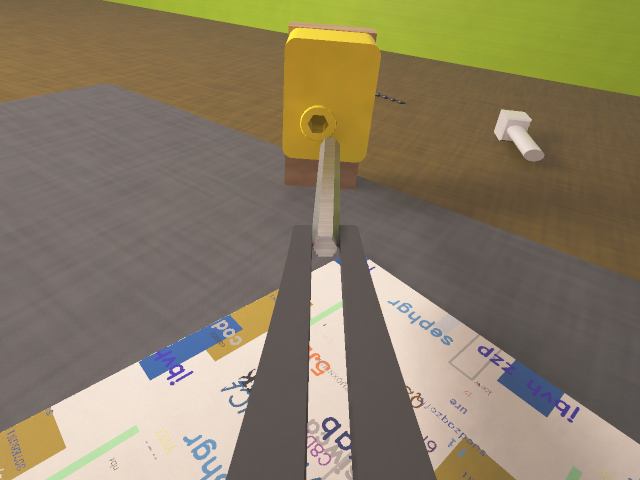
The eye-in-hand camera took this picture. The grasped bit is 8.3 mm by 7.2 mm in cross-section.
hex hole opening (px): (318, 124)
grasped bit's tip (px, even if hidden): (330, 144)
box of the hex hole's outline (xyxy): [308, 114, 328, 133]
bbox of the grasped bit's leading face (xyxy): [322, 137, 338, 151]
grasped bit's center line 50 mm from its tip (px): (327, 209)
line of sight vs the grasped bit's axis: 24°
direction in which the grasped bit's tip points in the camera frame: [0.04, -0.60, 0.80]
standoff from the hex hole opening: 2.4 mm
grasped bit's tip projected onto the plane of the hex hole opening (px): (330, 142)

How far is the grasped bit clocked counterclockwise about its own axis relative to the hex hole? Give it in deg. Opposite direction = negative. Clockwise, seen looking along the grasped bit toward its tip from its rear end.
4

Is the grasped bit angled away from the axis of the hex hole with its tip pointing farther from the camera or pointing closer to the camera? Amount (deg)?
closer, 1°

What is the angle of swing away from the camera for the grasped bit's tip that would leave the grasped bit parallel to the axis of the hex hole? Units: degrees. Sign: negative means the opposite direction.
1

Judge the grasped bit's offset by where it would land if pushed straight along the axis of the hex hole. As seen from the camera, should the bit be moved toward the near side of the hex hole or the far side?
near

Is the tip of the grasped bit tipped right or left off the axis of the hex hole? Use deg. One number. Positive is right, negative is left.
2
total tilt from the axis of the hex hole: 2°
